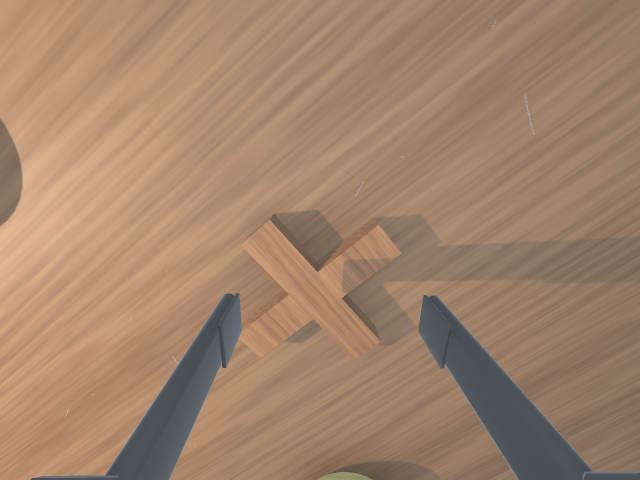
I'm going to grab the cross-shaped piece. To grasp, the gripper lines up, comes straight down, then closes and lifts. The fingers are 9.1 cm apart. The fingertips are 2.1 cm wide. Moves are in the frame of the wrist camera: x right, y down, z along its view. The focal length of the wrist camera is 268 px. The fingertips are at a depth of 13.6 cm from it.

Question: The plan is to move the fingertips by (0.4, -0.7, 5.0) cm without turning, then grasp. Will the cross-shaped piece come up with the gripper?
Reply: Yes.

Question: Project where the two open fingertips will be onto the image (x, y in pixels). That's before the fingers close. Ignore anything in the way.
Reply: (268, 282) and (399, 283)
